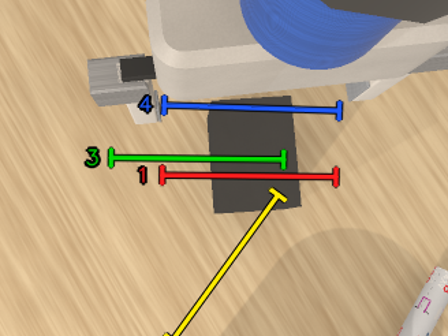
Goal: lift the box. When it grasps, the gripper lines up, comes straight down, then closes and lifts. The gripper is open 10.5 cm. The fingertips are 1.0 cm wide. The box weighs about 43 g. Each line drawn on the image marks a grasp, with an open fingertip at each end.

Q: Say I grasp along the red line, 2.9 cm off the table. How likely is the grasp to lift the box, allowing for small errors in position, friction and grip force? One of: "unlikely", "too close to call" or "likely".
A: likely
